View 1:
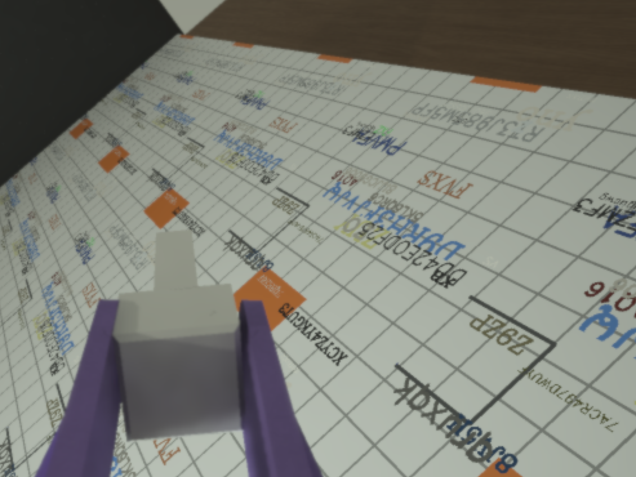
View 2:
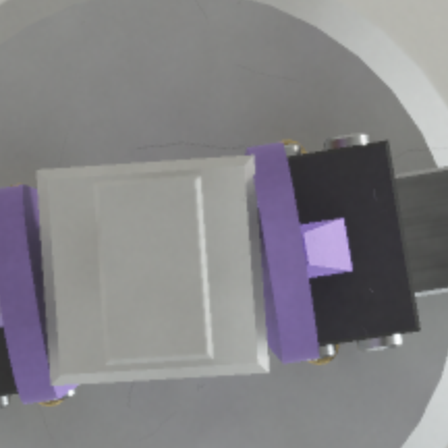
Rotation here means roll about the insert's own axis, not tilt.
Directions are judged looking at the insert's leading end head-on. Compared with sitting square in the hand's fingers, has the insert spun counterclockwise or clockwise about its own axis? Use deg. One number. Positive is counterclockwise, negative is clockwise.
-5

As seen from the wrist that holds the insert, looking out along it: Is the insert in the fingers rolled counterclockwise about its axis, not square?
yes
